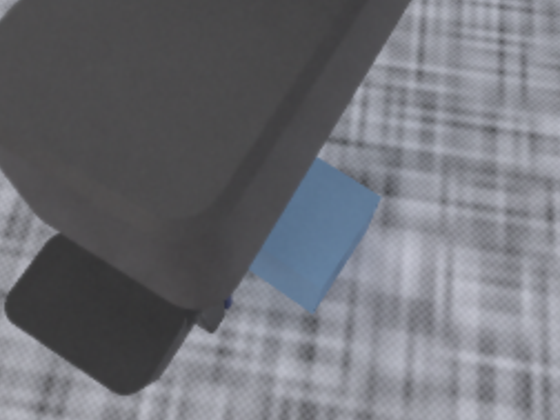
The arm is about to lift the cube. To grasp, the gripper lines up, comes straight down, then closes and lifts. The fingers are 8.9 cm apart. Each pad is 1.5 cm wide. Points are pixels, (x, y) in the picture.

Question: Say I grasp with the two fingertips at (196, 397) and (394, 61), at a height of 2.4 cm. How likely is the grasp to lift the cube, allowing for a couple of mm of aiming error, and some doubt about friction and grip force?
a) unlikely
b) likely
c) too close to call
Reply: c
